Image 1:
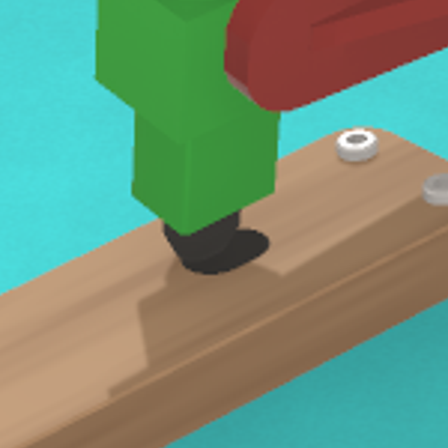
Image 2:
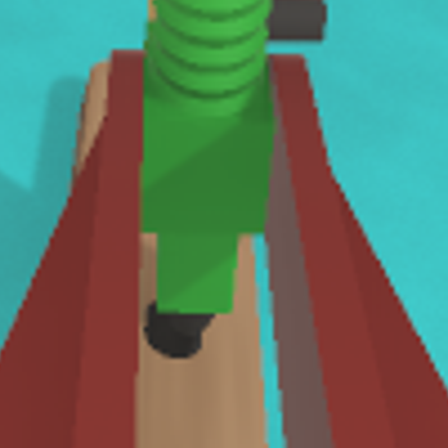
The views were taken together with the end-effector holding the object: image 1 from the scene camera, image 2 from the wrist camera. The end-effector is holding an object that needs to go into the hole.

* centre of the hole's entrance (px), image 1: (225, 251)
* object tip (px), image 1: (200, 246)
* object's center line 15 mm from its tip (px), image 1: (206, 133)
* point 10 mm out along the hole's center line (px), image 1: (216, 169)
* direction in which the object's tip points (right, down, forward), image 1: [-0.06, 0.71, 0.70]
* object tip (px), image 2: (190, 318)
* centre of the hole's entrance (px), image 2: (173, 328)
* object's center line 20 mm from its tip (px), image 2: (198, 192)
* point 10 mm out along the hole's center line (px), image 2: (193, 268)
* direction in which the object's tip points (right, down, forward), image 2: [-0.04, 0.84, 0.54]
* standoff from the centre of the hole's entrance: 0.6 mm
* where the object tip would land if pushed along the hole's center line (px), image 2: (189, 321)
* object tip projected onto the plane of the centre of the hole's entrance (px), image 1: (200, 250)

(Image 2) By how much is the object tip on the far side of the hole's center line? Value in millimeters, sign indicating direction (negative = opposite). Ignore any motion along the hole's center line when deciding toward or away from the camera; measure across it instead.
2.1

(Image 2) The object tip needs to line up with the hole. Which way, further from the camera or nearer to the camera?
nearer

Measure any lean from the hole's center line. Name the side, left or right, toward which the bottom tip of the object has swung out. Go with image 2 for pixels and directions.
right

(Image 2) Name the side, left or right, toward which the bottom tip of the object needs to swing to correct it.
left

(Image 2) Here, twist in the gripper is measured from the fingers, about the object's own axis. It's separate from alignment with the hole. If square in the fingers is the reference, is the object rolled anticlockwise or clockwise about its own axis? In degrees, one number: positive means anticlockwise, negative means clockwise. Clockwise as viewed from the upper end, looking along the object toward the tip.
0.0

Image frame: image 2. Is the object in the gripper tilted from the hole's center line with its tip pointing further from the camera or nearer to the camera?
further

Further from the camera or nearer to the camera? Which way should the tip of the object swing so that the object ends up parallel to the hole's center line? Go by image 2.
nearer
